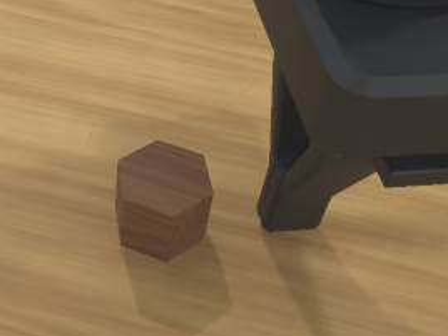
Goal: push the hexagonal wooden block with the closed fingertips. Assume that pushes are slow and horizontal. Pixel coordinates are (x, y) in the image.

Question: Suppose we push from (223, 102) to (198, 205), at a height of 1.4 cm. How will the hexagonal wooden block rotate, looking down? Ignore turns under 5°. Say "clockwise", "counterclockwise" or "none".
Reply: clockwise
